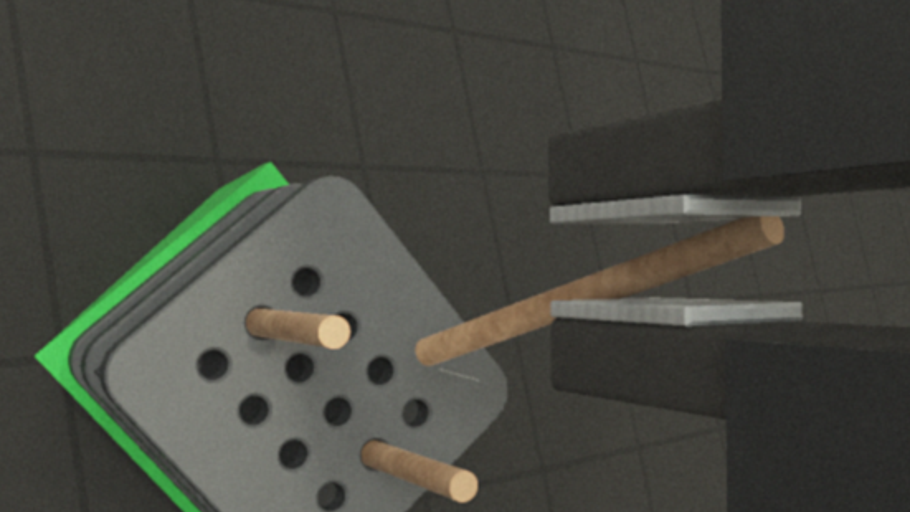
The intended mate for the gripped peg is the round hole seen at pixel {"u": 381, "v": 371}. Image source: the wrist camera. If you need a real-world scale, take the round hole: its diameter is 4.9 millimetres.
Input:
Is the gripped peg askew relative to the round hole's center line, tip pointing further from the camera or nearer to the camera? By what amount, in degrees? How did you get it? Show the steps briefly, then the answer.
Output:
Tip at (426, 352)
50 mm back along its center line: (654, 269)
If it were straight, that would be at (590, 376)
The difference has a component of 60.4 px further from the camera
At about 6.49 px/mm, that's 60.4 / 6.49 = 9.3 mm
Its rear end leans asin(9.3 / 50) = 11° that way, so its tip points nearer to the camera
So: nearer, 11°
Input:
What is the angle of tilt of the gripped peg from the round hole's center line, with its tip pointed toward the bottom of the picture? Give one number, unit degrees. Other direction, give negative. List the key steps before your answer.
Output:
Tip at (426, 352)
50 mm back along its center line: (654, 269)
If it were straight, that would be at (590, 376)
The difference has a component of 119.9 px toward the top of the picture
At about 7.74 px/mm, that's 119.9 / 7.74 = 15.5 mm
Its rear end leans asin(15.5 / 50) = 18° that way, so its tip points toward the bottom of the picture
So: 18
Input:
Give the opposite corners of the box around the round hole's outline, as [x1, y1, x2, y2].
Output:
[368, 357, 394, 385]
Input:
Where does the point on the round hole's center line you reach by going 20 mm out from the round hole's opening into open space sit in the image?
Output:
(428, 380)
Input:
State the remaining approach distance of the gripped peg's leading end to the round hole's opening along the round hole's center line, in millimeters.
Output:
17.5 mm
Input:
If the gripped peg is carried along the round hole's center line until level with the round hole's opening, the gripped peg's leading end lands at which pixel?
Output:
(386, 346)
